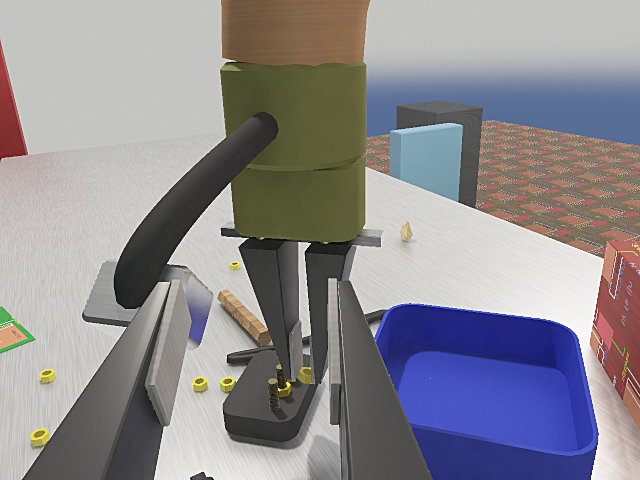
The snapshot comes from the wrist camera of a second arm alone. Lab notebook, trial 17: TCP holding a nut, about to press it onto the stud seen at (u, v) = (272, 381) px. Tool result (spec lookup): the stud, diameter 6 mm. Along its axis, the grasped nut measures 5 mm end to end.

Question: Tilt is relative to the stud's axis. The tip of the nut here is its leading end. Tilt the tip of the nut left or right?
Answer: Right
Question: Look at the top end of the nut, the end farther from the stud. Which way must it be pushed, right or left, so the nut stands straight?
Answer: Left
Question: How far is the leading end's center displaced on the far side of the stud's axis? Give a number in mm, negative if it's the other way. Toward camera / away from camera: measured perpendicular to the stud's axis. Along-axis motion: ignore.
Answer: -3.1
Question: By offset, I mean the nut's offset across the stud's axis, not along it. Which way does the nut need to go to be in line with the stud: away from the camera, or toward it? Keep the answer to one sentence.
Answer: It needs to go away from the camera.
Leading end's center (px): (306, 379)
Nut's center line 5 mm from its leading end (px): (308, 372)
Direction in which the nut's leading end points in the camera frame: [-0.23, 0.92, 0.31]
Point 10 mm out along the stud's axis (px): (271, 367)
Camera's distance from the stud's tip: 33.1 cm
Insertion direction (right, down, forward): [0.04, 0.93, 0.37]
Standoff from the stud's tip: 1.5 mm
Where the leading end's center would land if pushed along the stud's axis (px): (306, 381)
